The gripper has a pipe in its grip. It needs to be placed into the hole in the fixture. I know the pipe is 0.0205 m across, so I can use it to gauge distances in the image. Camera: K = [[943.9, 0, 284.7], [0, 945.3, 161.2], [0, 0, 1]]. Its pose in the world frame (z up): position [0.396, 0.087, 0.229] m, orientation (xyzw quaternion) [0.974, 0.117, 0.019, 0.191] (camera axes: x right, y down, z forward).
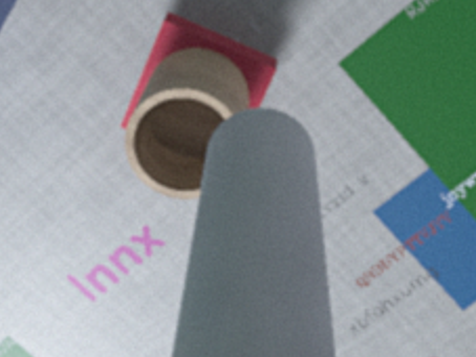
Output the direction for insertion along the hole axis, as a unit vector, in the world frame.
[0.00, 0.00, -1.00]

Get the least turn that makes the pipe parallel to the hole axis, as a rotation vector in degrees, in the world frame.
[-1, -1, 0]

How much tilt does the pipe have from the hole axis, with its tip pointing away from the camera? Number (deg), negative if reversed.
-1

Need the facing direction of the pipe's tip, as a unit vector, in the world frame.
[-0.02, 0.01, -1.00]

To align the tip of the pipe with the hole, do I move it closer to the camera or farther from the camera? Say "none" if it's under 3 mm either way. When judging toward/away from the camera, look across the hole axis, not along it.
Farther

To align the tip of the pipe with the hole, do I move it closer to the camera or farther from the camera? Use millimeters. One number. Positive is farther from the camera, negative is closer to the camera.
10

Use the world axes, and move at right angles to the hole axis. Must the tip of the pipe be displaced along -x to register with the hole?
Yes

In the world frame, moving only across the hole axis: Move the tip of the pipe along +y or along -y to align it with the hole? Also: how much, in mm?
10 mm -y

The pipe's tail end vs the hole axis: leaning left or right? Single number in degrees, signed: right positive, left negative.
1
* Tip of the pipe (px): (261, 158)
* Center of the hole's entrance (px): (183, 145)
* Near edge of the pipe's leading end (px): (271, 108)
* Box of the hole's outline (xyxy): [133, 97, 234, 191]
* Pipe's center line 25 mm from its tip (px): (259, 218)
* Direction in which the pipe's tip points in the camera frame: [-0.01, -0.39, 0.92]
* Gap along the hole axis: 24 mm
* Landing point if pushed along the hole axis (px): (264, 116)
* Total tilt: 1°
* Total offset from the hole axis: 19 mm
